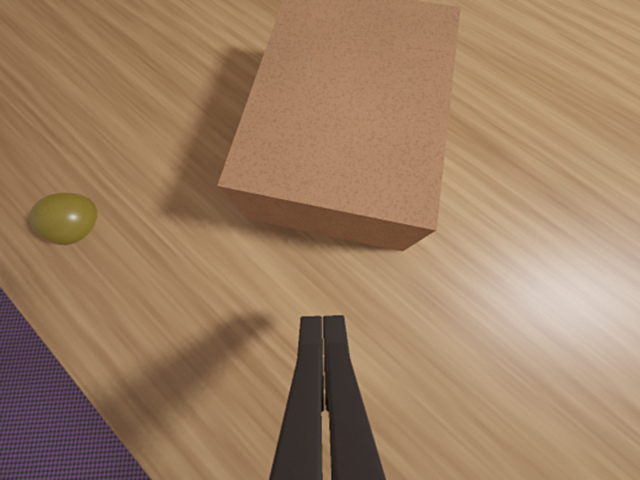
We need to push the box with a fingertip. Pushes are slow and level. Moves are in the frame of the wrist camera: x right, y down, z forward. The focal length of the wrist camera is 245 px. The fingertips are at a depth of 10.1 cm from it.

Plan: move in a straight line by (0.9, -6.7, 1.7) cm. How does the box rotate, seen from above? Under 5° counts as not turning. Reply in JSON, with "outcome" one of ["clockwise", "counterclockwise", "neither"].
{"outcome": "neither"}

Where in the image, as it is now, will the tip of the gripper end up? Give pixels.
(340, 169)

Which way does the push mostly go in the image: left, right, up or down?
up

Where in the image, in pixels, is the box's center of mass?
(347, 119)
